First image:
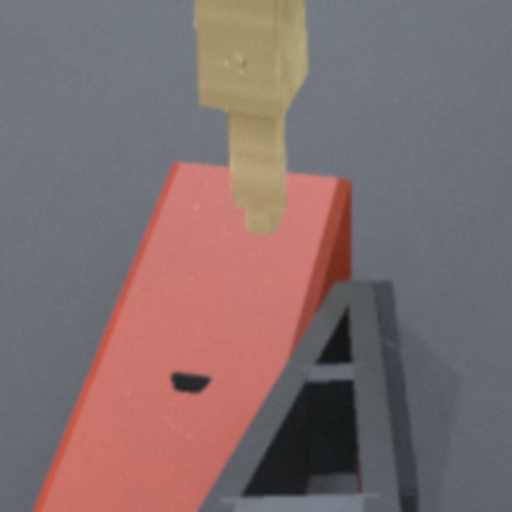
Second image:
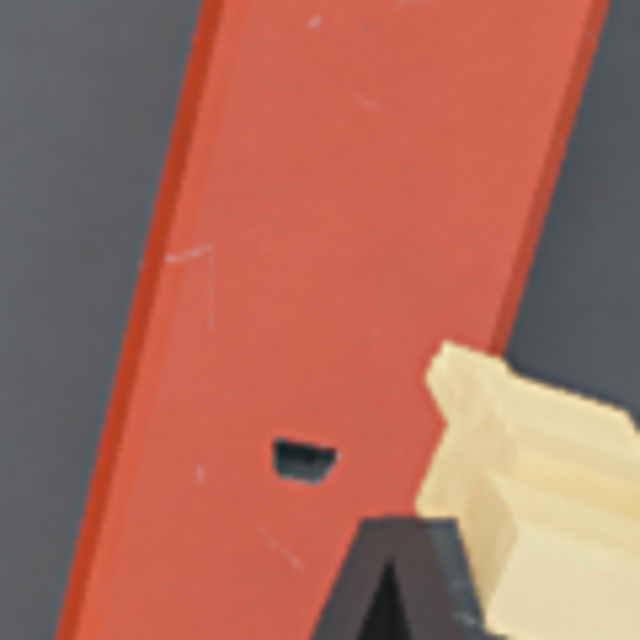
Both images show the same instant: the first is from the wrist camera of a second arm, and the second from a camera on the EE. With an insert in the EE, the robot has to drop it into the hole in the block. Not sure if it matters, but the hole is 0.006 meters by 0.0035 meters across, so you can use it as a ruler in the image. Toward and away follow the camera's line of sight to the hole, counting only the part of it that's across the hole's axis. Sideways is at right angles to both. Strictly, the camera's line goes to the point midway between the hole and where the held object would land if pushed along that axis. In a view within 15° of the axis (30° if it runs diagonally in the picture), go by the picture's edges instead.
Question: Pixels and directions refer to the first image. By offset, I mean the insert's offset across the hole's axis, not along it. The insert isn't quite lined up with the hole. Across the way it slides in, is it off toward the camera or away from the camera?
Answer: away
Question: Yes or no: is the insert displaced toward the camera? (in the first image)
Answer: No
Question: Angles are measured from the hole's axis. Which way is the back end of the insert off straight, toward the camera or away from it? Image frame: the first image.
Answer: Away from the camera, by 2°.
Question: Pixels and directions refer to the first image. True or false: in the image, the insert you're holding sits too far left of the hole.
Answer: False
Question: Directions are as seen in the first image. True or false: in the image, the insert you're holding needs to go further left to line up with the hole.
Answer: True
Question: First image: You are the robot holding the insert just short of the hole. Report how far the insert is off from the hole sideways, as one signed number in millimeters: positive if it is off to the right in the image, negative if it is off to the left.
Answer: +12.7 mm
